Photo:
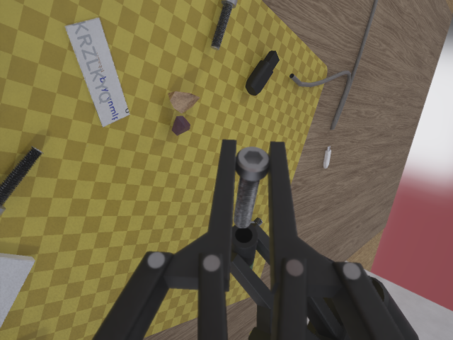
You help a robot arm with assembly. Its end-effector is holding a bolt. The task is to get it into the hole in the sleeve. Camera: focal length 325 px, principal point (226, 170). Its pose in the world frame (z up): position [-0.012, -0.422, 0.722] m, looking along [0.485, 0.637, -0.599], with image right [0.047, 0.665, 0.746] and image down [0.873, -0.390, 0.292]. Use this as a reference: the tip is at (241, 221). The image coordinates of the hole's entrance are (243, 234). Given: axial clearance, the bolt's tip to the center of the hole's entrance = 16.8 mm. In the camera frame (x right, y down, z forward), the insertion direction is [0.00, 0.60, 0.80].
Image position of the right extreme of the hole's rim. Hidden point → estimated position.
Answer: (252, 235)
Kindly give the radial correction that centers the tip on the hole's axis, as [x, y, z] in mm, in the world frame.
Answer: [-0.4, 2.0, 0.4]
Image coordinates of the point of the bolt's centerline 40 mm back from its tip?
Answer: (252, 161)
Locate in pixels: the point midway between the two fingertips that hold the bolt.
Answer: (252, 150)
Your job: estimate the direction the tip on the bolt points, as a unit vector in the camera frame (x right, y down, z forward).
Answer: [-0.06, 0.65, 0.75]
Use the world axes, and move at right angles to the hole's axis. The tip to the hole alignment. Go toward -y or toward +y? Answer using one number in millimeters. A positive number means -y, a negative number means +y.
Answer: -2.0
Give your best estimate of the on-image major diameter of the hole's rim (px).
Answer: 18 px
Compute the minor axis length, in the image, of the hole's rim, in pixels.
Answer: 16 px
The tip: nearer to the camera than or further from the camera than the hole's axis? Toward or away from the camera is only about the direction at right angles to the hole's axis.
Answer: Nearer
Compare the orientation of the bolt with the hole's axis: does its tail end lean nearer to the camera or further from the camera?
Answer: Further
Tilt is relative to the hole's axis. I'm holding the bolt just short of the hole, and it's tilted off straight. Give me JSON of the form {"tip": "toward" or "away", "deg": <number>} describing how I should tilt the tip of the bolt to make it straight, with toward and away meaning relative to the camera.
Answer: {"tip": "away", "deg": 4}
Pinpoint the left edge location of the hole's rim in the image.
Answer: (235, 234)
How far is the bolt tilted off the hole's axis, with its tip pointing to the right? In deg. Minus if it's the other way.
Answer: -3
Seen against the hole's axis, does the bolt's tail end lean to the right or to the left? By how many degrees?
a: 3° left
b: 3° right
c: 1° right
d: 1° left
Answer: b
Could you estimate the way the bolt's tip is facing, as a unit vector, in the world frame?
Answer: [0.93, 0.18, -0.31]
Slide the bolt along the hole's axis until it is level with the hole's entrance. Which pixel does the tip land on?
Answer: (240, 237)
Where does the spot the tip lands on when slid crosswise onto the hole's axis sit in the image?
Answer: (245, 218)
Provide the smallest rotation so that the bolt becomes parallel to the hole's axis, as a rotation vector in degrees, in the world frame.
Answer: [2, 0, 5]
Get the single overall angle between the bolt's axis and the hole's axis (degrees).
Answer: 5°
